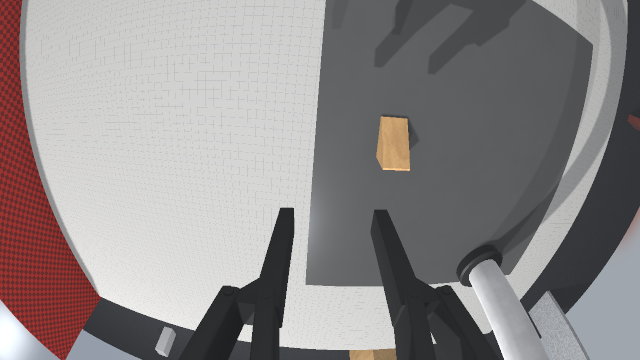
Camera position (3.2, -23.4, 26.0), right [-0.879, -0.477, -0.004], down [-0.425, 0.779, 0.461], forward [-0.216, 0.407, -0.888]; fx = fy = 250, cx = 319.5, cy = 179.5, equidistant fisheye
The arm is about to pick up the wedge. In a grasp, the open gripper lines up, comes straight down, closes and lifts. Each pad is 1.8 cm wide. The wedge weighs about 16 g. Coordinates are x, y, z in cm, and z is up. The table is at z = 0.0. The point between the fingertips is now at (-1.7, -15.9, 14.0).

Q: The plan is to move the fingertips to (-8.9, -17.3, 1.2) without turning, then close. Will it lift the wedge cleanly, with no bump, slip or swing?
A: Yes.

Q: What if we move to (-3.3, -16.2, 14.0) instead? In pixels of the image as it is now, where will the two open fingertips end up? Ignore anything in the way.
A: (320, 225) and (395, 226)

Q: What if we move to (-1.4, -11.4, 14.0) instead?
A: (263, 262) and (330, 264)
